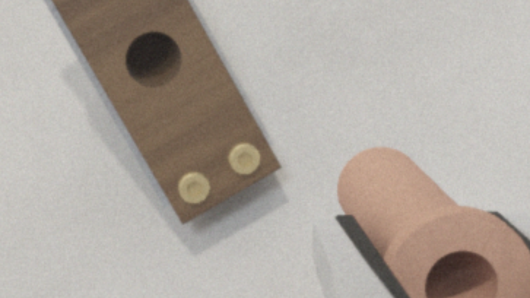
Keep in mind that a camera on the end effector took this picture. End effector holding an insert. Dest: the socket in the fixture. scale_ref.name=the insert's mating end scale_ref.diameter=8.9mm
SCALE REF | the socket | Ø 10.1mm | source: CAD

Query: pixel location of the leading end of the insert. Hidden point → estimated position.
(379, 188)
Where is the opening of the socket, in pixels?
(153, 59)
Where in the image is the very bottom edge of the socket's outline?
(153, 87)
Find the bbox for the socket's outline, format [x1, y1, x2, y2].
[125, 31, 181, 87]
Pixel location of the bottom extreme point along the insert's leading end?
(378, 230)
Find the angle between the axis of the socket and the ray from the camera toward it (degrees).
11°
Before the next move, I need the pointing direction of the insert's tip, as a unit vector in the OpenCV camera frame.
[-0.02, -0.13, 0.99]
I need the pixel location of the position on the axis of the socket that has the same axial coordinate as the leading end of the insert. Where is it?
(240, 196)
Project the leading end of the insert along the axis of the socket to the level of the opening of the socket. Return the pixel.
(234, 55)
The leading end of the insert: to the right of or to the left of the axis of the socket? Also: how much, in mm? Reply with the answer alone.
Right, 15 mm
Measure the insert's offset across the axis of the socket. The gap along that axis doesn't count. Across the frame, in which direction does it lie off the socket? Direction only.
right
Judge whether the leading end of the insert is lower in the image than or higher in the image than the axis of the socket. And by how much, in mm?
Higher, 1 mm
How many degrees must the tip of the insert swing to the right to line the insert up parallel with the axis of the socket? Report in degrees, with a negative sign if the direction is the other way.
-4
